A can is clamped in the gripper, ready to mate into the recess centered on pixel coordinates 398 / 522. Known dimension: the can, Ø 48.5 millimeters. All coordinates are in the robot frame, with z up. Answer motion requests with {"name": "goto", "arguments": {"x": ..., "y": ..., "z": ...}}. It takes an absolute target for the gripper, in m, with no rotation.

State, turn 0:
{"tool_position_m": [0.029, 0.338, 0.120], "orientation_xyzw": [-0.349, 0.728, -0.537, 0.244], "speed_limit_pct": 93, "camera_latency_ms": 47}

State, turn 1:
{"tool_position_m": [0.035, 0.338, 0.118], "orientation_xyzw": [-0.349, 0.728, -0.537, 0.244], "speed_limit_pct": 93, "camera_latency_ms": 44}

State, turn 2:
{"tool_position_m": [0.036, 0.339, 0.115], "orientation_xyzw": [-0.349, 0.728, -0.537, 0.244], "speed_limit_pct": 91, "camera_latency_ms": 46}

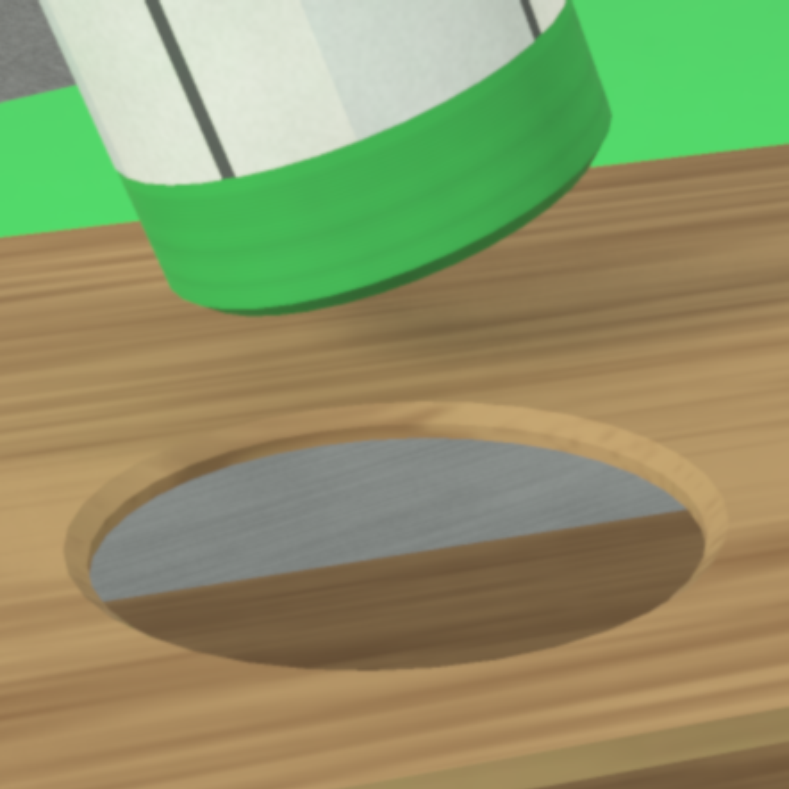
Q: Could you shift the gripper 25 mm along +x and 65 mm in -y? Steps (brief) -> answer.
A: Now at [0.036, 0.339, 0.115]
Move by [0.025, -0.065, 0.000]
x: 0.036 + 0.025 = 0.061
y: 0.339 - 0.065 = 0.274
z: 0.115 + 0.000 = 0.115
=> {"name": "goto", "arguments": {"x": 0.061, "y": 0.274, "z": 0.115}}

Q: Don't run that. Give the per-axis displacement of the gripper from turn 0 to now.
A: [0.007, 0.001, -0.005]
